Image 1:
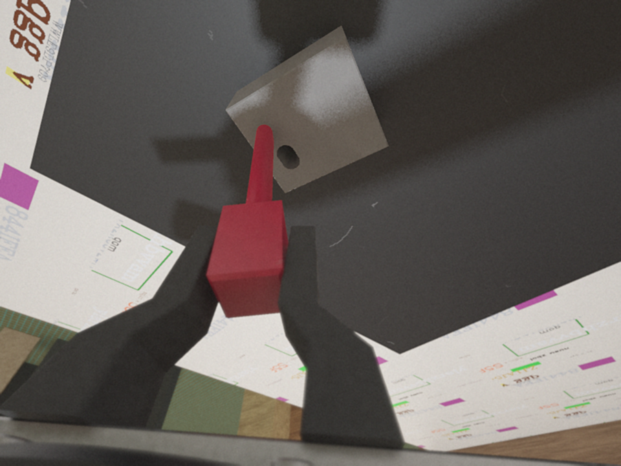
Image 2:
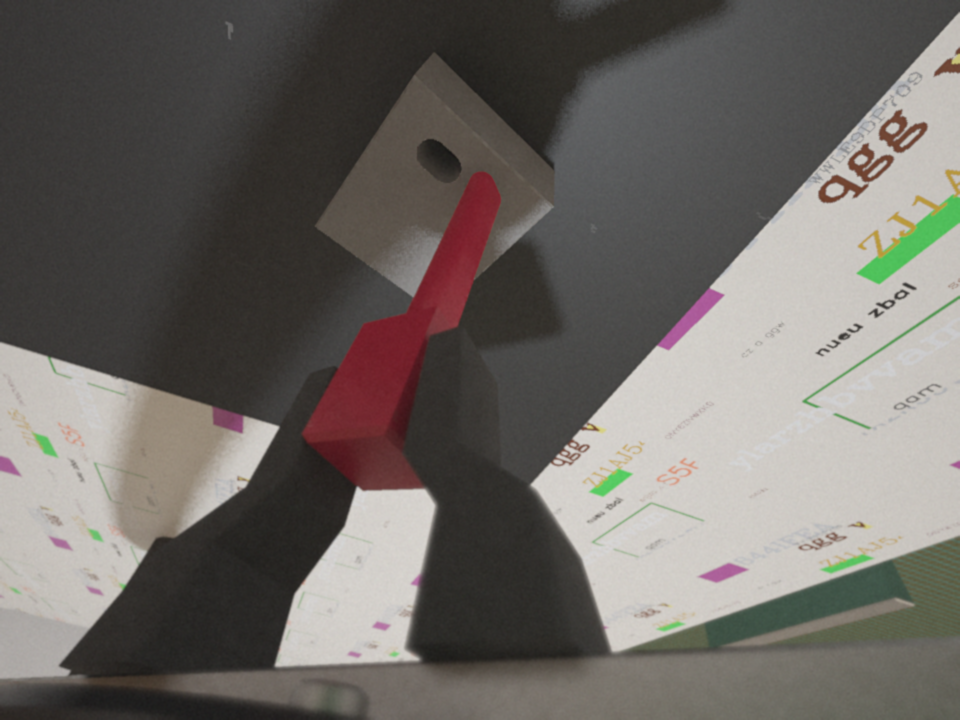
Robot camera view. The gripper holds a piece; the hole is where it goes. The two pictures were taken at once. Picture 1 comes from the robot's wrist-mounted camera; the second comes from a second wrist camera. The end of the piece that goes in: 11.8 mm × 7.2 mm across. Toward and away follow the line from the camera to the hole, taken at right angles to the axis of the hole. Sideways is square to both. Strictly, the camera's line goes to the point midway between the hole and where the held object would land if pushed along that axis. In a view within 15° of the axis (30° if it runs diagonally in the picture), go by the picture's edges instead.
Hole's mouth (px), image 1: [288, 157]
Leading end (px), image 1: [265, 137]
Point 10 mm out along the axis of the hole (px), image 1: [286, 168]
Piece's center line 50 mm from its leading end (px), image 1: [259, 201]
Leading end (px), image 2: [485, 191]
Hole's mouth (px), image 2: [439, 161]
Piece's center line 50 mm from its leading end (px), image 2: [438, 305]
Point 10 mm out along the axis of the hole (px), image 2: [431, 176]
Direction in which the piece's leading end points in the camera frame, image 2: [0.21, -0.72, 0.66]
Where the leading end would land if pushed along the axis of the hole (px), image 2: [486, 188]
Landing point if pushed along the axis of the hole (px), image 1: [265, 135]

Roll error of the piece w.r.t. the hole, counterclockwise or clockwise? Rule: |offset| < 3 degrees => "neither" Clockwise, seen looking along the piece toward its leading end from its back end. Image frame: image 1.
Clockwise

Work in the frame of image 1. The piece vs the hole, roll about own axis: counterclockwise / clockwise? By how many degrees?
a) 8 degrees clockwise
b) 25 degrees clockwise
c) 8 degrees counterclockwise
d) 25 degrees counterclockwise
b

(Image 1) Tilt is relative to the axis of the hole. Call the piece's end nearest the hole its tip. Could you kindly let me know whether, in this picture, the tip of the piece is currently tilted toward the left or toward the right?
The tip is tilted toward the left.

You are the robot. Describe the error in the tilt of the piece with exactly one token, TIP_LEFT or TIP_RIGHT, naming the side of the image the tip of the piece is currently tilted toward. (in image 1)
TIP_LEFT

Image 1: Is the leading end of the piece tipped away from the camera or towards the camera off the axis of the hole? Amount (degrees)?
Away, 2 degrees

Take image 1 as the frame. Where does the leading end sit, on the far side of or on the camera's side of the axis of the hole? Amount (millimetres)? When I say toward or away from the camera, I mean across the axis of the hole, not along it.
Camera's side, 8 mm

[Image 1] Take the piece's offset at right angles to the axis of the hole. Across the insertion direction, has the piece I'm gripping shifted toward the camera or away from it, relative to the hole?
It has shifted toward the camera.

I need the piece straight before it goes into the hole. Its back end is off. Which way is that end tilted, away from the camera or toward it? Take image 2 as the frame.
Away from the camera.

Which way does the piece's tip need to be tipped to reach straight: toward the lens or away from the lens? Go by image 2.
Away from the lens, by 4°.
